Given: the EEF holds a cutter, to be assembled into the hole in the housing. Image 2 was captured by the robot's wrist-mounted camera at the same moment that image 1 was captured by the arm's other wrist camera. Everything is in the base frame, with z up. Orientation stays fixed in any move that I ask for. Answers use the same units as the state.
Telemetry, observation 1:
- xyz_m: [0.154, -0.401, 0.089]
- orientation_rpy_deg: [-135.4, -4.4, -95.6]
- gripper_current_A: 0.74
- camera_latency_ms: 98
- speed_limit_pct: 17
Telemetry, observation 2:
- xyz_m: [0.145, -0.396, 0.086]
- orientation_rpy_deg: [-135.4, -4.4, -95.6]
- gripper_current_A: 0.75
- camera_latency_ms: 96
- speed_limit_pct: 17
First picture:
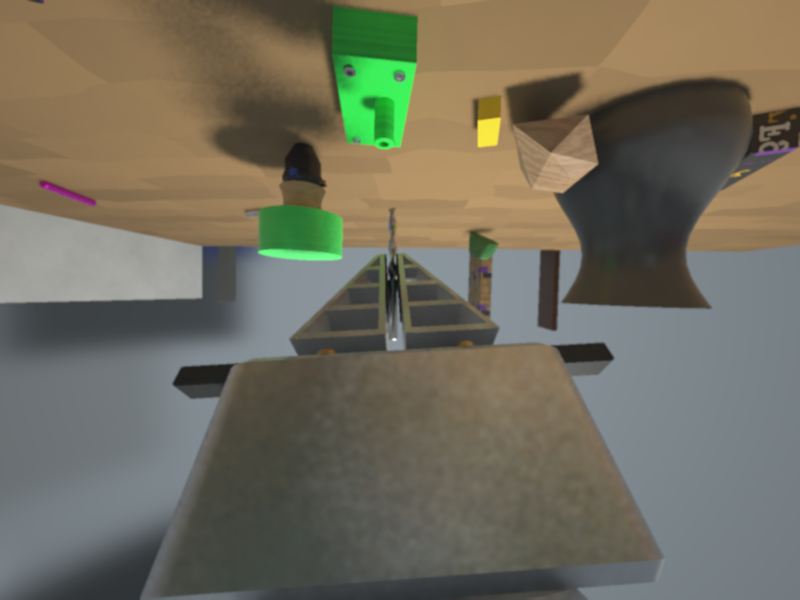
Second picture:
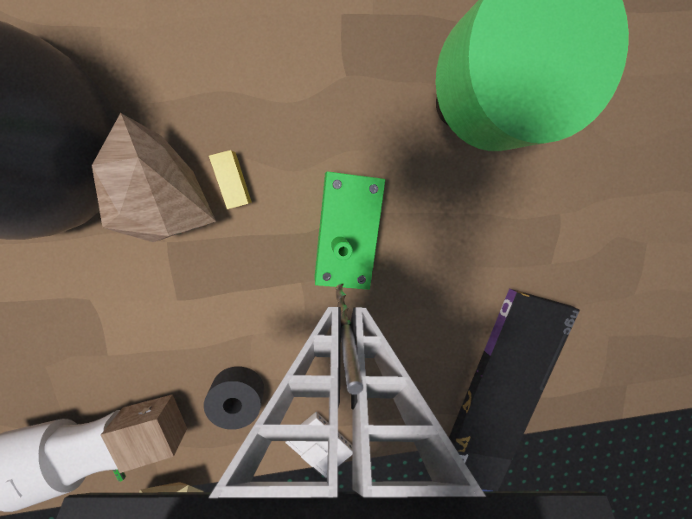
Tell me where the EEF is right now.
[0.145, -0.396, 0.086]
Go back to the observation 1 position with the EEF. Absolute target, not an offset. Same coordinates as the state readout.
[0.154, -0.401, 0.089]
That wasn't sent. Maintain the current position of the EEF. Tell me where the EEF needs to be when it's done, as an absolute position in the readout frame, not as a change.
[0.145, -0.396, 0.086]
